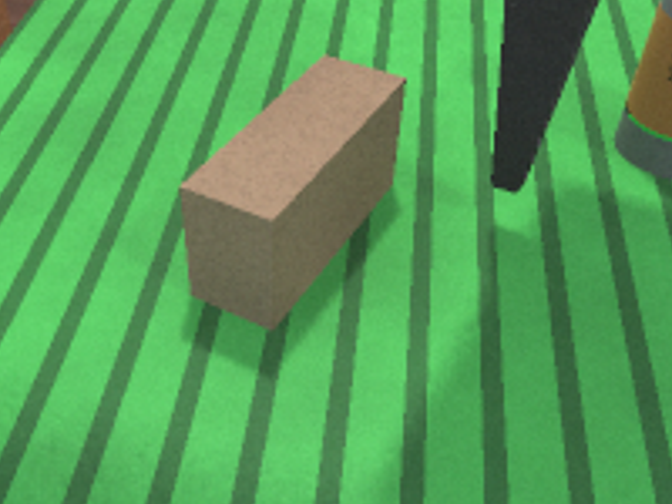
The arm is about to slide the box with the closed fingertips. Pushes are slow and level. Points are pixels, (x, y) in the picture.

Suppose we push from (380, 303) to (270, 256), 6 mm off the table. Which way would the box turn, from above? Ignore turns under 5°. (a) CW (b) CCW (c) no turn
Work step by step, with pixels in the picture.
In the picture, it goes mostly left.
The center of mass is at (299, 185). Projected to the push's height, it's at (298, 223).
The push's line passes below the center of mass.
Pushing left, below the center of mass, turns it clockwise.
Answer: a
